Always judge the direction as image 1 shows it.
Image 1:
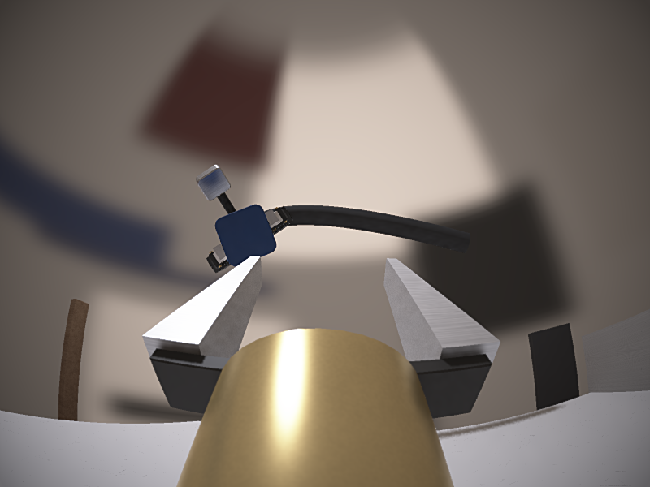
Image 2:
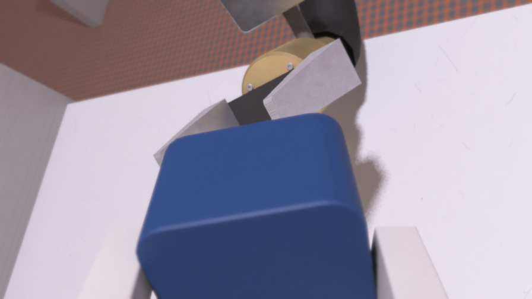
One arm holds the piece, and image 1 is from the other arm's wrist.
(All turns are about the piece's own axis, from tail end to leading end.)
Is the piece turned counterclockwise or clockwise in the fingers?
clockwise

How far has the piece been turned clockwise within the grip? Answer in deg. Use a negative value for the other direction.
12

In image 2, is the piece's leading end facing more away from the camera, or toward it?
away
